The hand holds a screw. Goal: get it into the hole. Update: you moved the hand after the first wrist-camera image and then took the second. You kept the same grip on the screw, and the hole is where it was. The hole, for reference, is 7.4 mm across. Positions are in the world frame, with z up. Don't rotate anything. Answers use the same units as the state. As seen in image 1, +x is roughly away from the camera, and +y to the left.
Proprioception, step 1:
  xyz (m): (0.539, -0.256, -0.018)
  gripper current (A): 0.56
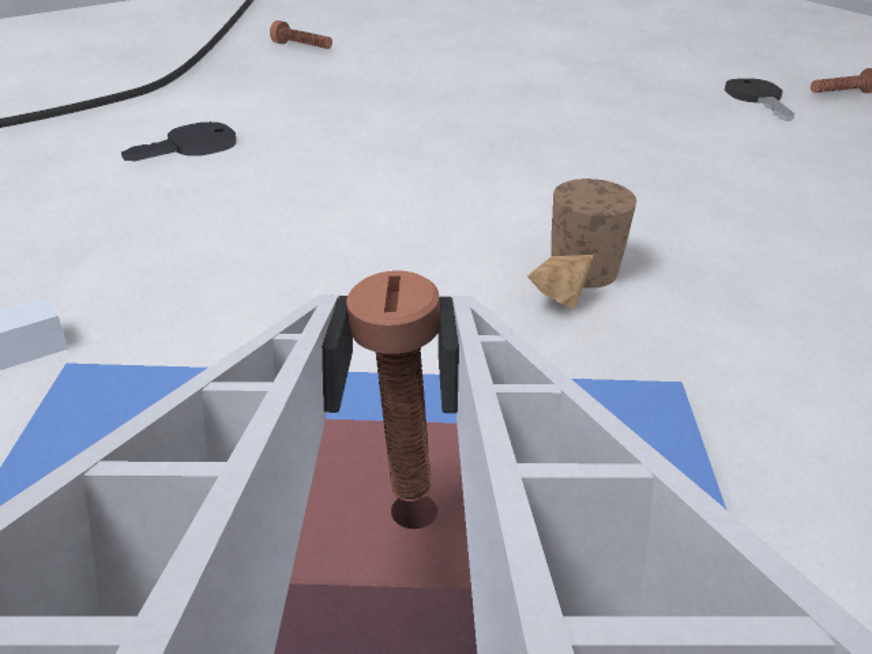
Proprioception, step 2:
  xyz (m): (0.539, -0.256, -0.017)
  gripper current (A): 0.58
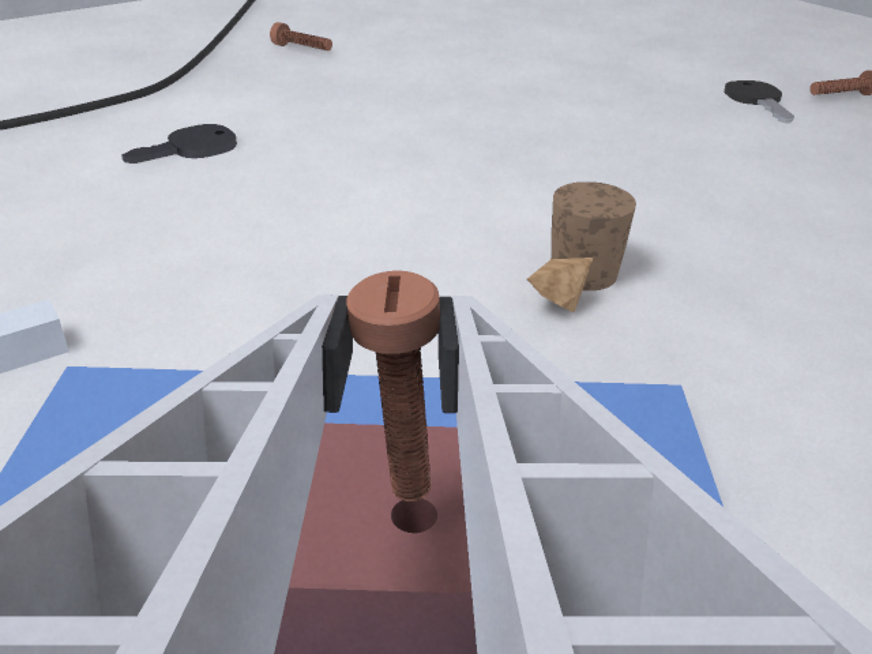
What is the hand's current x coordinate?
0.539
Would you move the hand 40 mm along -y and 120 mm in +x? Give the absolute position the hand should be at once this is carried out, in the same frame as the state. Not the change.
(0.659, -0.296, -0.017)
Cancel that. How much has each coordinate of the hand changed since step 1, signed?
(0.000, 0.000, 0.001)
